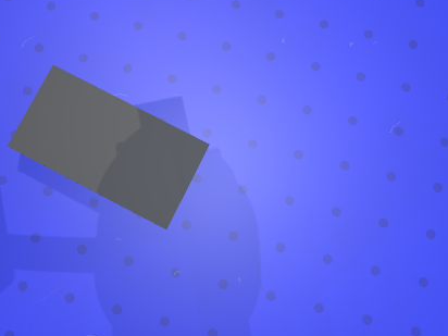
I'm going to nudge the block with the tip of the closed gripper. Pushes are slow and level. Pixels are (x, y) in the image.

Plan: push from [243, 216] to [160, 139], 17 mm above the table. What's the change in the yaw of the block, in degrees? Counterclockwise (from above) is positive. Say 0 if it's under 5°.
17
